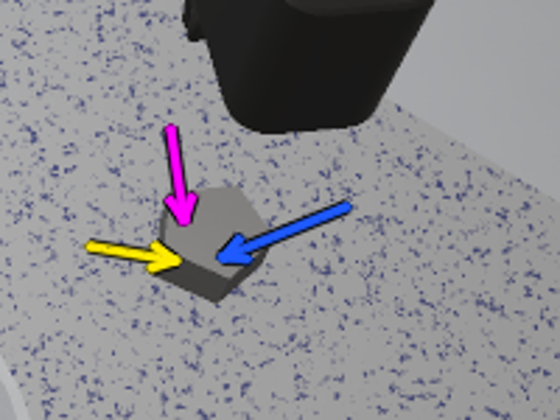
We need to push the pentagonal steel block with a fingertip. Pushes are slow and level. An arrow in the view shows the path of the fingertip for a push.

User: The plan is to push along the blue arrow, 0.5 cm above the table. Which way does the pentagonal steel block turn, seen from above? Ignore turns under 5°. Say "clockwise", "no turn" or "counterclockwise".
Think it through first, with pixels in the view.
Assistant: The push goes from (346, 206) to (223, 257).
In the view, it goes mostly left.
The center of mass is at (209, 241). Projected to the push's height, it's at (207, 246).
The push's line passes below the center of mass.
Pushing left, below the center of mass, turns it clockwise.
Answer: clockwise
